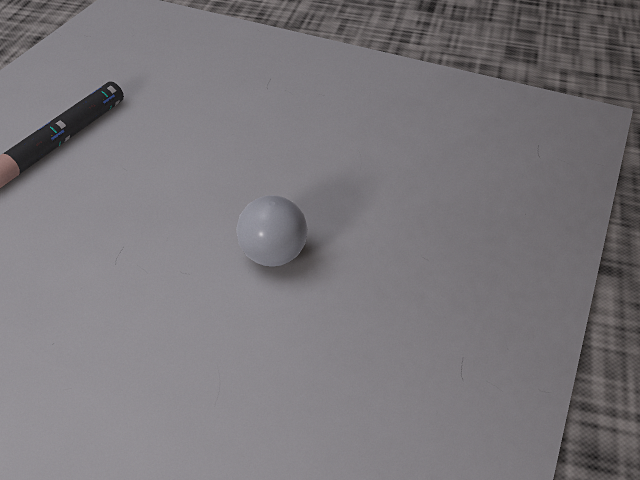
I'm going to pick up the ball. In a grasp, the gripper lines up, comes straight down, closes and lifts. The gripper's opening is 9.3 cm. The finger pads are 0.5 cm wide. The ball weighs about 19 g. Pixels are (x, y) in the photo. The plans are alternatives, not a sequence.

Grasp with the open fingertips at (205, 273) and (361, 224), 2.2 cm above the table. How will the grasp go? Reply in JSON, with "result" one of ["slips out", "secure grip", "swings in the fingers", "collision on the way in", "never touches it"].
{"result": "slips out"}

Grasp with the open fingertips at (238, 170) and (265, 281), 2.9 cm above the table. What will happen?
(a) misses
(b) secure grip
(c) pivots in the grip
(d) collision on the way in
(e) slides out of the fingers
e

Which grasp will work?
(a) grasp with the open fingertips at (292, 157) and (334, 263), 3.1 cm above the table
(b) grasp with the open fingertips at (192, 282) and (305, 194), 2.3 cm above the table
(b)

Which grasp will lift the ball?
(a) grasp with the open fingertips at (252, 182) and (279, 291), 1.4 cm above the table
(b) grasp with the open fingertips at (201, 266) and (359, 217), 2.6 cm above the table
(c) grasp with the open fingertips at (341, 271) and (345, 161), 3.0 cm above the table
(a)

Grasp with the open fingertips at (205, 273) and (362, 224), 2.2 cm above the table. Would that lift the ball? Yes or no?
No
